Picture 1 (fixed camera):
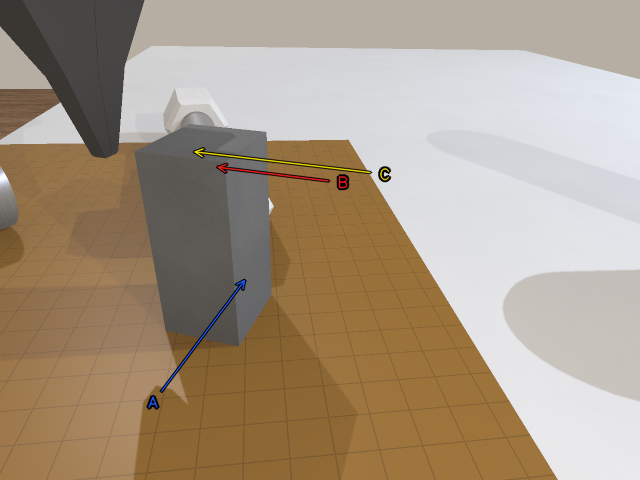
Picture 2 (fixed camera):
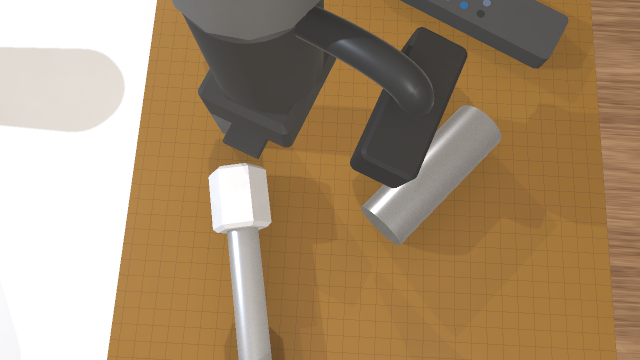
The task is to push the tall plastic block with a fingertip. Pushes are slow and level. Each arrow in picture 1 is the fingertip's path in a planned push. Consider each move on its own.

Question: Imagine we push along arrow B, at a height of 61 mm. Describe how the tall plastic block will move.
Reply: It starts to tip over.

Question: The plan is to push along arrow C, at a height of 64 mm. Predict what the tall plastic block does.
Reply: It starts to tip over.
